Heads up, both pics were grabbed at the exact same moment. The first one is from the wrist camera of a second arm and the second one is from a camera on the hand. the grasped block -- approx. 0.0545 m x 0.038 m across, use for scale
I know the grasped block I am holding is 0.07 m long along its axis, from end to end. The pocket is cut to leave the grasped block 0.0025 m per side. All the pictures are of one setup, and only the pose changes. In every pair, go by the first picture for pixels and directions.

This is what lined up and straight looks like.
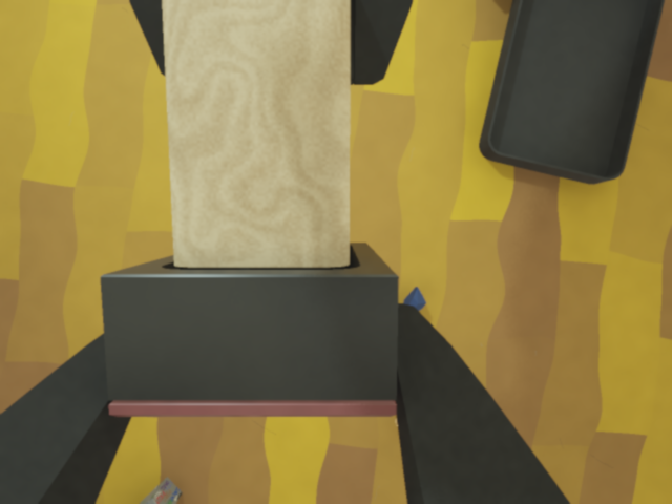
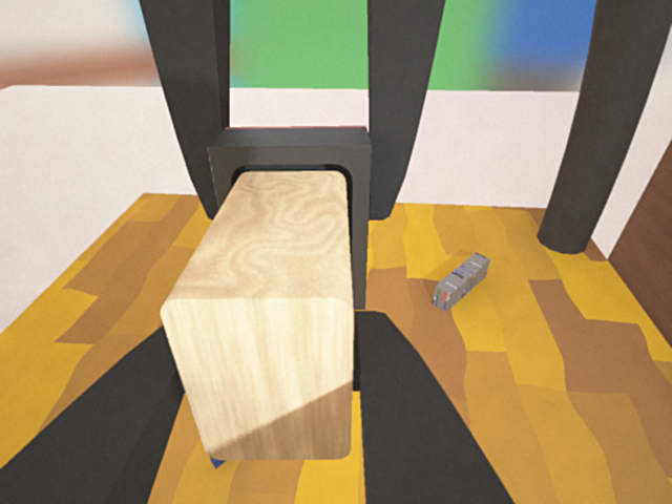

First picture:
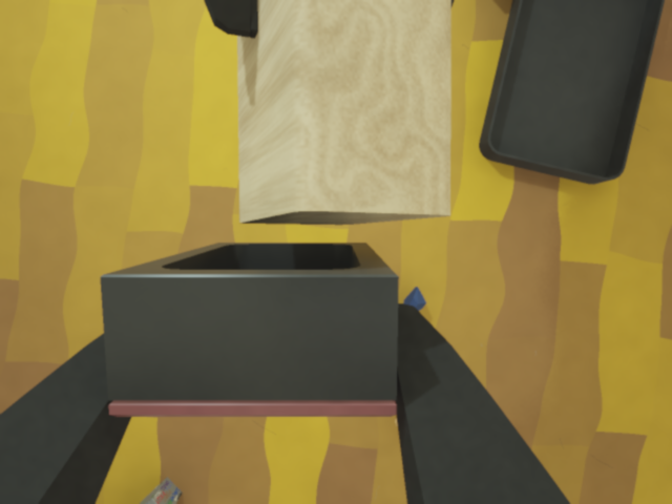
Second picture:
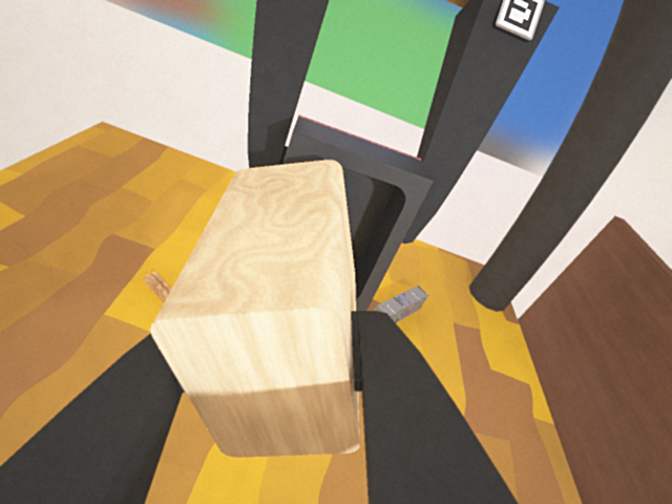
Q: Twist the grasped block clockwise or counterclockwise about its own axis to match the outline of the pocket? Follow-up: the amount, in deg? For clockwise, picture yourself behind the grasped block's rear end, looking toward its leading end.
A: clockwise, 26°
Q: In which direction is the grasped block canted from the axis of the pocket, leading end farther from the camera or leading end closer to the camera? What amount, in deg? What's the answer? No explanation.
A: closer, 5°
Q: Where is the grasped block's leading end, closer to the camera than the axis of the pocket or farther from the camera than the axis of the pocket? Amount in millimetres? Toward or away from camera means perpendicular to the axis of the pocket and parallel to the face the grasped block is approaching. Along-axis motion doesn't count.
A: closer, 5 mm
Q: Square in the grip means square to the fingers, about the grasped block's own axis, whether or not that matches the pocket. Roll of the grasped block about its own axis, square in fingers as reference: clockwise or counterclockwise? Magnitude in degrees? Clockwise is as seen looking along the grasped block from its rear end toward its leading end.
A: counterclockwise, 6°
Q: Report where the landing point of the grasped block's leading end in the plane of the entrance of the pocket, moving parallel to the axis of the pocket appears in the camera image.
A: x=330, y=254

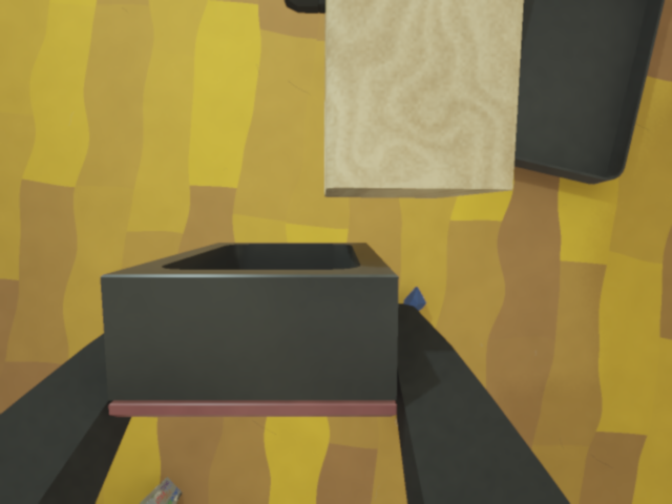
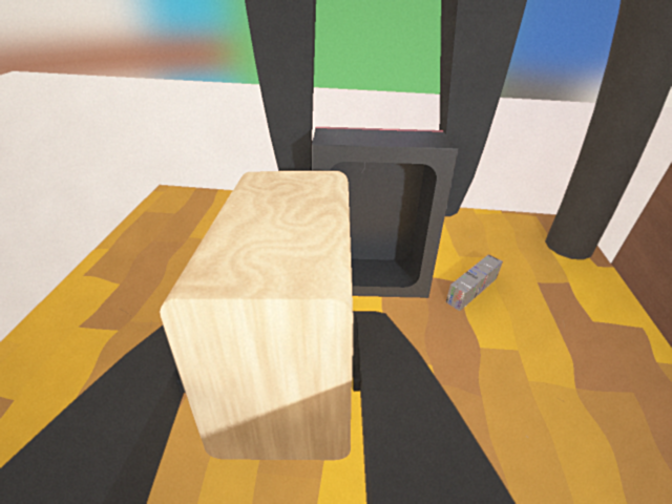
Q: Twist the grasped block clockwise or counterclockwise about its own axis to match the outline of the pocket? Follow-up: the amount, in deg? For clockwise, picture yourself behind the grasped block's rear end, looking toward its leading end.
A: clockwise, 2°
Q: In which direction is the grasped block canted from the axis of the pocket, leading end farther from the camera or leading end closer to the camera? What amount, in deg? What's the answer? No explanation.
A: 0°
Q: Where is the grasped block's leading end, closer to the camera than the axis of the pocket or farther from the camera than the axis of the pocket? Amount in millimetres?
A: closer, 4 mm
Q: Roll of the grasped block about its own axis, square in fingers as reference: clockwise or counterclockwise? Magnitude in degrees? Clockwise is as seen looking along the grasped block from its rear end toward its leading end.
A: 0°
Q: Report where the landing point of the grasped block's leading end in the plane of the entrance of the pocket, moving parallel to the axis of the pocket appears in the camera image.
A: x=395, y=254

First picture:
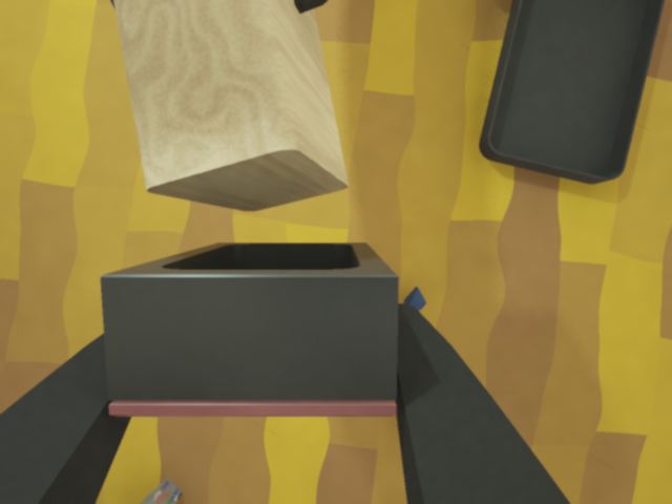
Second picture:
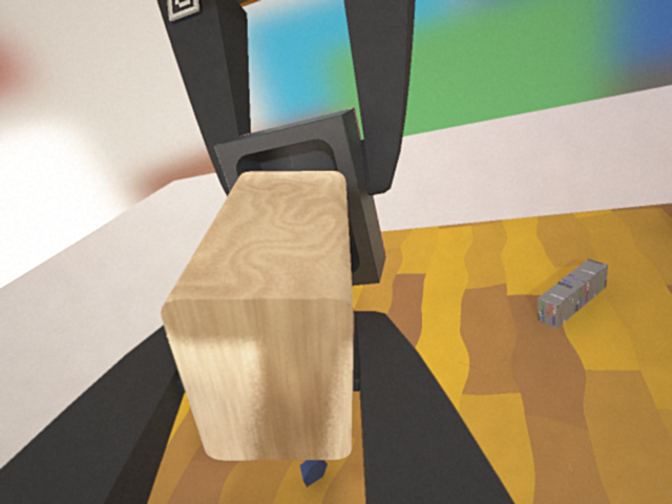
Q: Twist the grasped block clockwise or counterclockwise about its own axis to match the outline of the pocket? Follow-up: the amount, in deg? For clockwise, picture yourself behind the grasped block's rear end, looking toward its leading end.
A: counterclockwise, 14°
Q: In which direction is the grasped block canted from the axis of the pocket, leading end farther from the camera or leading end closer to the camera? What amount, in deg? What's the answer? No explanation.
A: closer, 10°
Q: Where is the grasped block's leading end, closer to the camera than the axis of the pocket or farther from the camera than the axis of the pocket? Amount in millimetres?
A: farther, 4 mm
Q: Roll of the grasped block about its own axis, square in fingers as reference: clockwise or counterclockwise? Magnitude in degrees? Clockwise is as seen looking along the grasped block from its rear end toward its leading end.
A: 0°
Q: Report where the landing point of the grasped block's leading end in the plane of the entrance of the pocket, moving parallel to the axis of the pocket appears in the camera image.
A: x=267, y=251
